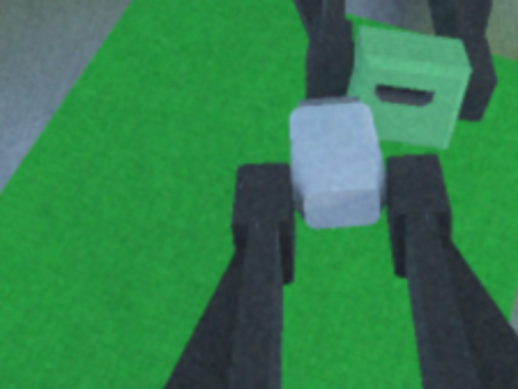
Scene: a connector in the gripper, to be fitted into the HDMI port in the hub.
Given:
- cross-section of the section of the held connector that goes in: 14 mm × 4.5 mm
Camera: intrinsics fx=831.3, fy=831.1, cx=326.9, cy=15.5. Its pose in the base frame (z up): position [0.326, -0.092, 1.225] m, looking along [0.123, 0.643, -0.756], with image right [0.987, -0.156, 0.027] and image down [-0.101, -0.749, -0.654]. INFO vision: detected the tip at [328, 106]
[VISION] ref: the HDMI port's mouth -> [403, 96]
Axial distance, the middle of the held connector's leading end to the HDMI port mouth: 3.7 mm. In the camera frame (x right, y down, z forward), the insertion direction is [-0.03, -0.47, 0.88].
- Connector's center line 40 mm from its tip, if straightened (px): [335, 225]
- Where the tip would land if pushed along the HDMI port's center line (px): [328, 97]
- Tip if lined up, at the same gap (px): [405, 104]
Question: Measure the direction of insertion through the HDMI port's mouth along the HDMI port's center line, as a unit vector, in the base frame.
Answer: [0.13, 0.92, -0.36]
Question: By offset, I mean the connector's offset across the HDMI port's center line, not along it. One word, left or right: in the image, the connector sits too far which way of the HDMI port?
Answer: left
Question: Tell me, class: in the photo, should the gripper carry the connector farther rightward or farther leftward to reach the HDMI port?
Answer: It should carry it farther rightward.
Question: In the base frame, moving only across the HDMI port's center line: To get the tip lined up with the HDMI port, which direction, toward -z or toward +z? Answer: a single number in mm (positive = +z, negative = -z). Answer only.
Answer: 0
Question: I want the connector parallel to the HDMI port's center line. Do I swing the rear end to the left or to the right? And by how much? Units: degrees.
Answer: Left, 3 degrees
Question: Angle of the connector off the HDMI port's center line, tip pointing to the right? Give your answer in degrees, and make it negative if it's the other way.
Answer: -3
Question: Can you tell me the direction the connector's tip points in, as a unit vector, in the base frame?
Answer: [0.10, 0.86, -0.50]
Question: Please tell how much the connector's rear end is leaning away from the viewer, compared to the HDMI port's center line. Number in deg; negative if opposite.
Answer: -9
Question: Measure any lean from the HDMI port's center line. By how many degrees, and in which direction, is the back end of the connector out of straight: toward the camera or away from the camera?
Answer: 9°, toward the camera
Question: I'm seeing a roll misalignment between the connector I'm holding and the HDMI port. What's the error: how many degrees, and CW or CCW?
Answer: 13° CCW
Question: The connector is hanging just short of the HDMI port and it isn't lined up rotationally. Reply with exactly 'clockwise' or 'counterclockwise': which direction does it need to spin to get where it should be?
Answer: clockwise
